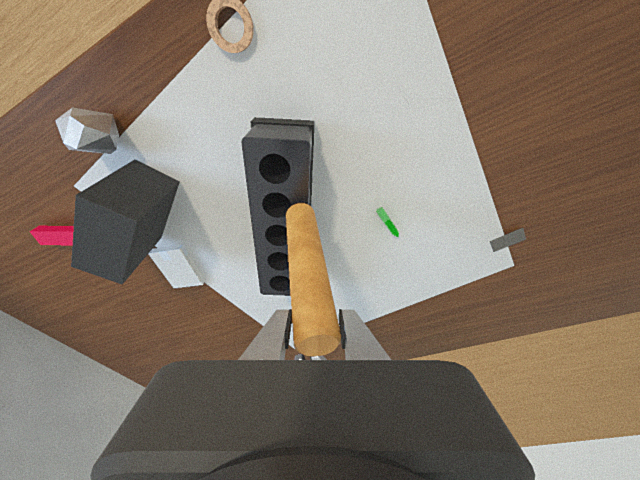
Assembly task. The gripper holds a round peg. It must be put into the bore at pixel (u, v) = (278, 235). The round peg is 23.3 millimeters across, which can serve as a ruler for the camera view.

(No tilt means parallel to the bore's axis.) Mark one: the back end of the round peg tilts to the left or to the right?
right
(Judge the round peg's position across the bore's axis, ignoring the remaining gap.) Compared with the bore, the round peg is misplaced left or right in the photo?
Right
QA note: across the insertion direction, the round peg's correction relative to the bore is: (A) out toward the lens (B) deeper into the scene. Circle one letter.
B
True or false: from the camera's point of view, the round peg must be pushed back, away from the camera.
True
